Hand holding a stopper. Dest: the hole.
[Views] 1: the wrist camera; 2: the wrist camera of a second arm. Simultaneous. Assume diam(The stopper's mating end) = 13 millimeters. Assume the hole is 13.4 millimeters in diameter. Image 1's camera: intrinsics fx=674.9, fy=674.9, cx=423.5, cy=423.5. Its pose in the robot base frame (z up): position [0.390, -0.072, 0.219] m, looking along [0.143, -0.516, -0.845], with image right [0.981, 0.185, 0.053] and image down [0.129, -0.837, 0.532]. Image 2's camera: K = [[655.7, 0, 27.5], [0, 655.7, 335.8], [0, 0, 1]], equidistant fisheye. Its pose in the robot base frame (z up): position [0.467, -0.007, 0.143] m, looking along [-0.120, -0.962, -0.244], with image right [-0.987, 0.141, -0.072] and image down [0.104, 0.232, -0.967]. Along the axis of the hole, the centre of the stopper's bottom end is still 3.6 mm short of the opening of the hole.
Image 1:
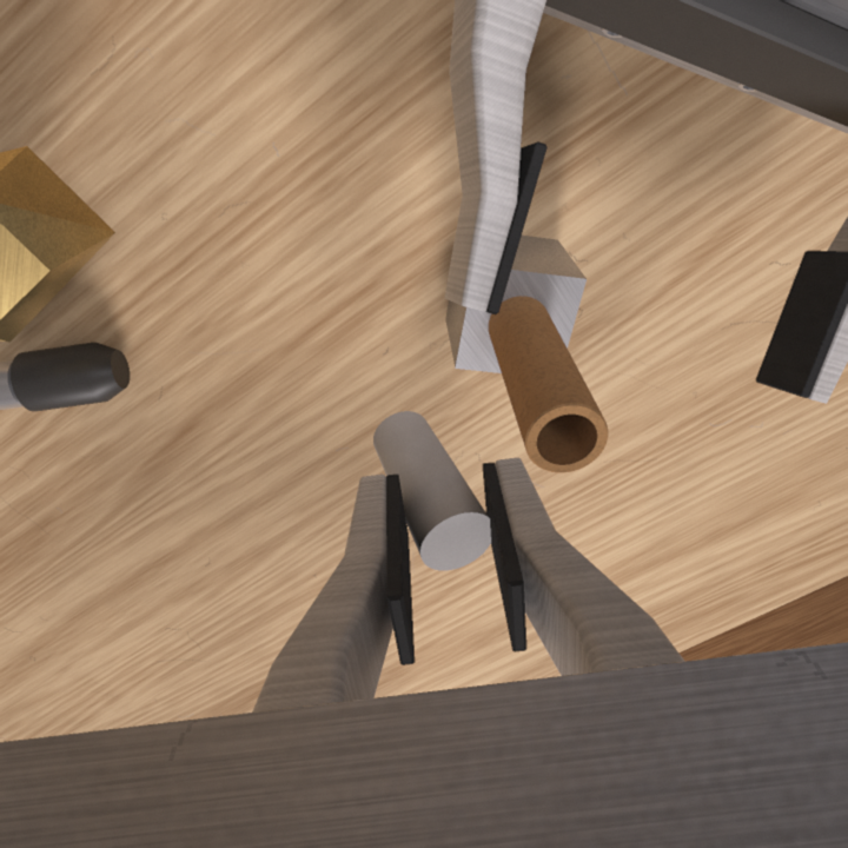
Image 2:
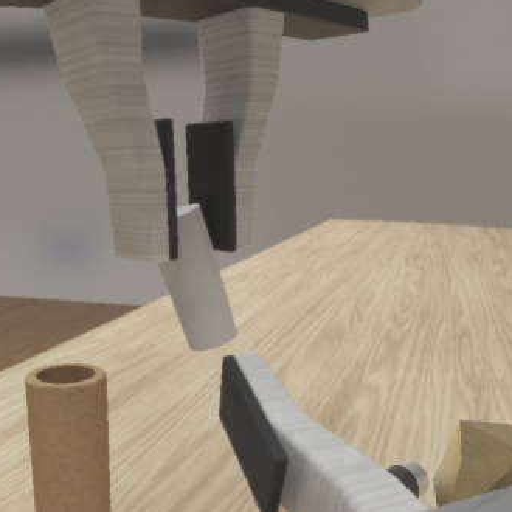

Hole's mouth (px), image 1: [567, 440]
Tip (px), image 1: [401, 435]
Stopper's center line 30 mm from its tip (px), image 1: [454, 536]
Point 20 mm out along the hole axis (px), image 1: [591, 497]
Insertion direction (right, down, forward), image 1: [-0.05, -0.53, 0.84]
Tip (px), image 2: [213, 339]
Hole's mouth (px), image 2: [65, 374]
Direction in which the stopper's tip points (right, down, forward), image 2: [0.37, 0.90, 0.23]
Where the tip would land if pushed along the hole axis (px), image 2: [212, 354]
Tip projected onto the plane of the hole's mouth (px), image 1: [400, 425]
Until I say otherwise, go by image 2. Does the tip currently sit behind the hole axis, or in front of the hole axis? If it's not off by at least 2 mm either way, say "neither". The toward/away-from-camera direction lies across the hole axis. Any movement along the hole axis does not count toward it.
Behind
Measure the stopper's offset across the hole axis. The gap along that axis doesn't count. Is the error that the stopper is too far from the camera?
Yes
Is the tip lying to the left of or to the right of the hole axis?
Right
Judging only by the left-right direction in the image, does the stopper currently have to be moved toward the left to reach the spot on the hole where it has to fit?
Yes
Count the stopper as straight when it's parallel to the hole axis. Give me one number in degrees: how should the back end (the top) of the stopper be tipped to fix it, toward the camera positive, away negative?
-3°
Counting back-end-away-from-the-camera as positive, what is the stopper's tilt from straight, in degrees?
-3 degrees
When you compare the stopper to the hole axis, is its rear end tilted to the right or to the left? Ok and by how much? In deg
Left, 17°
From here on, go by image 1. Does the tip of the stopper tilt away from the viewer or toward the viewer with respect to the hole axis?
Toward
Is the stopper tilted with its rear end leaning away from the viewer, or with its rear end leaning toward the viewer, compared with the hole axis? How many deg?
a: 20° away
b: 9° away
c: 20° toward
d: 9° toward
b
